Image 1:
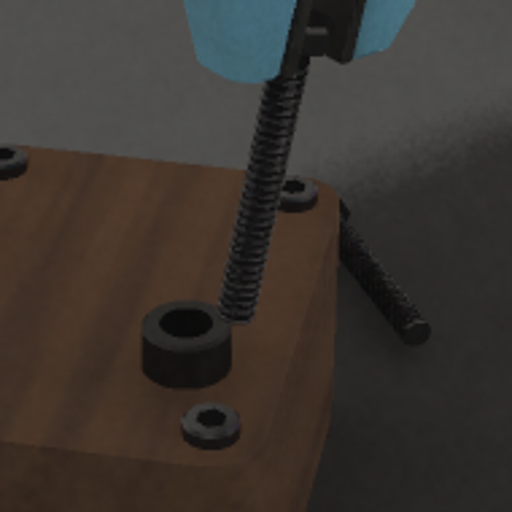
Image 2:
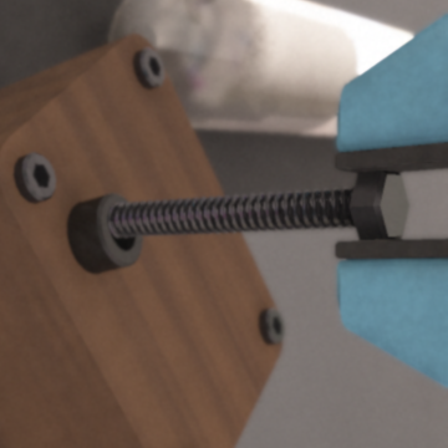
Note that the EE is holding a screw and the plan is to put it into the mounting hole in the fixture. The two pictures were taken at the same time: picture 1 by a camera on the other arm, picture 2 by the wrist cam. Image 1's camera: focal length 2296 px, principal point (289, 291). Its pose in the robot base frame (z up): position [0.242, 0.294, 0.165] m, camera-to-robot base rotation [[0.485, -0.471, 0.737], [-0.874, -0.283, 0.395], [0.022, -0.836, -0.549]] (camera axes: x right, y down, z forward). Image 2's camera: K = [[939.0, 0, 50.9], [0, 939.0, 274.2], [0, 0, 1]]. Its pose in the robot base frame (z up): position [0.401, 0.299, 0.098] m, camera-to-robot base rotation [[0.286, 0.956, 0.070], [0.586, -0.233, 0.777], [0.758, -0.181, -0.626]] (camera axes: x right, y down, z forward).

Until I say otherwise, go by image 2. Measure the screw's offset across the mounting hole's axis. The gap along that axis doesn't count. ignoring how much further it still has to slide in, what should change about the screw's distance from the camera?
make it farther
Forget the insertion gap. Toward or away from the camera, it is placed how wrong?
Too much toward the camera
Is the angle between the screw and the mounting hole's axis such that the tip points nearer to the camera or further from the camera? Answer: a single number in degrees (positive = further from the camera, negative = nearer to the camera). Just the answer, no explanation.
+6
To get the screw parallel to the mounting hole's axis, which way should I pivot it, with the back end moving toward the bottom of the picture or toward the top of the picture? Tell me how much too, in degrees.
9° up
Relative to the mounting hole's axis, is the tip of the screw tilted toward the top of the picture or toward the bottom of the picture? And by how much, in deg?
9° up
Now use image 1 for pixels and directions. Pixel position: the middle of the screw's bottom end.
(234, 316)
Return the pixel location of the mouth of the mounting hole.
(186, 322)
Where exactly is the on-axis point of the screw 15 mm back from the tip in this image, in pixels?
(263, 180)
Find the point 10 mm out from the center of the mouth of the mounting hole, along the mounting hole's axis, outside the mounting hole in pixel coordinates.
(186, 238)
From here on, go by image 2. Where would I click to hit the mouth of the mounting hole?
(122, 229)
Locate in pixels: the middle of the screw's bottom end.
(116, 220)
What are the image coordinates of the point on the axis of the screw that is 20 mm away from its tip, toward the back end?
(274, 211)
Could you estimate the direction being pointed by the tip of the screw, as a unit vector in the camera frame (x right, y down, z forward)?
[-0.73, 0.00, 0.69]
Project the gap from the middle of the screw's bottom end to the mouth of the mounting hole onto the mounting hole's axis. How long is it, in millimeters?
4.0 mm
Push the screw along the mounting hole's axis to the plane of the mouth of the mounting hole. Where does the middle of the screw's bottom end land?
(89, 227)
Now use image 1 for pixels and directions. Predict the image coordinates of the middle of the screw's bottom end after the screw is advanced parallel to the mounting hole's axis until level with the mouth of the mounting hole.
(234, 349)
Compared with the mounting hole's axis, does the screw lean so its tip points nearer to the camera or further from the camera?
nearer
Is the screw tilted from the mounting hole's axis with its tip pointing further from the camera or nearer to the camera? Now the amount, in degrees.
5° nearer
